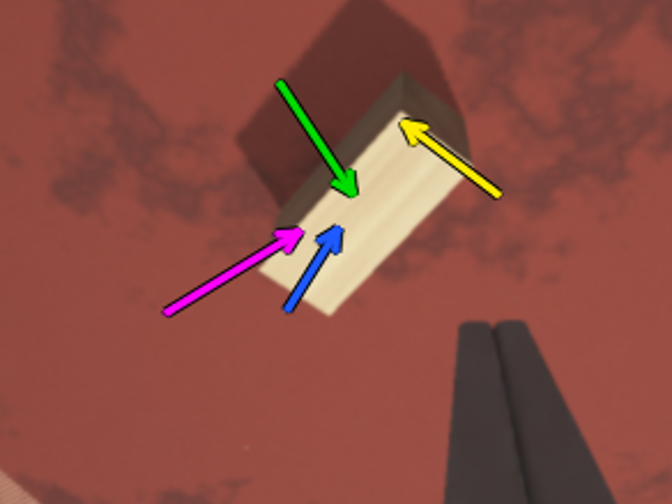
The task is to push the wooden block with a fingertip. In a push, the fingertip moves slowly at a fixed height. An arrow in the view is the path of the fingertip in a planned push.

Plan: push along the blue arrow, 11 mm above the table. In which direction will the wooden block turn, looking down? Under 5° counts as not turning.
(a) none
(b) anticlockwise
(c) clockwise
a

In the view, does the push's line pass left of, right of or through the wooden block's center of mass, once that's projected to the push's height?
Through it

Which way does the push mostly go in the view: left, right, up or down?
up

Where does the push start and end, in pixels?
From (287, 308) to (337, 229)
